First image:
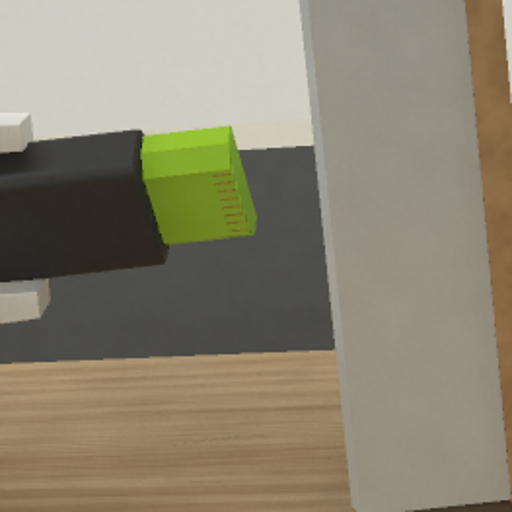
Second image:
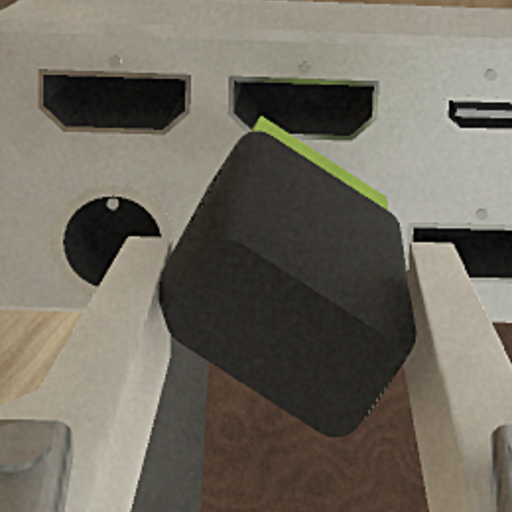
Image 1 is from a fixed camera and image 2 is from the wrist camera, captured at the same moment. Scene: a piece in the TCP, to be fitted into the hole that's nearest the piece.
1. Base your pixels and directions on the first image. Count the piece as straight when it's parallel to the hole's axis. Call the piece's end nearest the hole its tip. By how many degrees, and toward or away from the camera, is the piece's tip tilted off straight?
6 degrees, toward the camera.
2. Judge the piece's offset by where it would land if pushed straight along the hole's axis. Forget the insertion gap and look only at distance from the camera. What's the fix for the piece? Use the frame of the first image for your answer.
Move it away from the camera.
